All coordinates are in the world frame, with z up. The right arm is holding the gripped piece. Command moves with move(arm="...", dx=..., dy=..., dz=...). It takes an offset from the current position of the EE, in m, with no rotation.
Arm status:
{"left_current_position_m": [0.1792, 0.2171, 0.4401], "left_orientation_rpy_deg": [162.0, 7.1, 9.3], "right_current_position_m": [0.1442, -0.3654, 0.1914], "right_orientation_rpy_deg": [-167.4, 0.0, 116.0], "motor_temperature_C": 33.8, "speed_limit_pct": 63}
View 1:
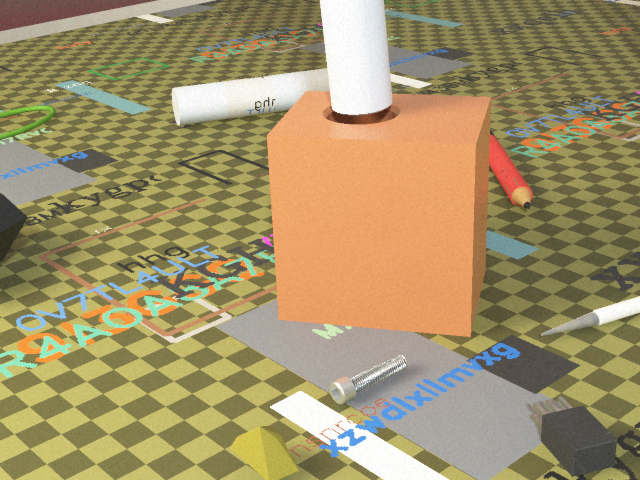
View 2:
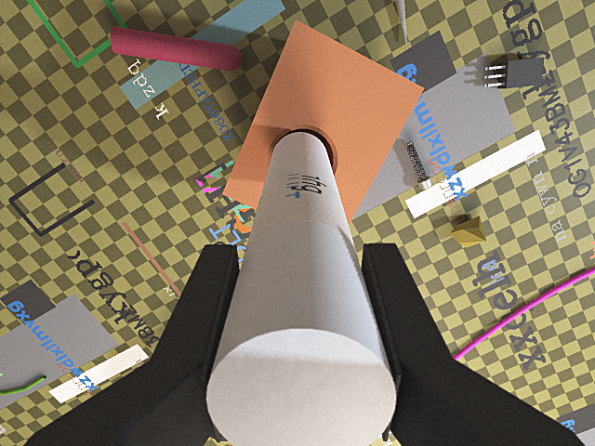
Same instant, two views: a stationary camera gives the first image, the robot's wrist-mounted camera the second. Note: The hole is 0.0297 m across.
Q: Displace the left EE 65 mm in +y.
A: move(arm="left", dx=0.0000, dy=0.0650, dz=0.0000)
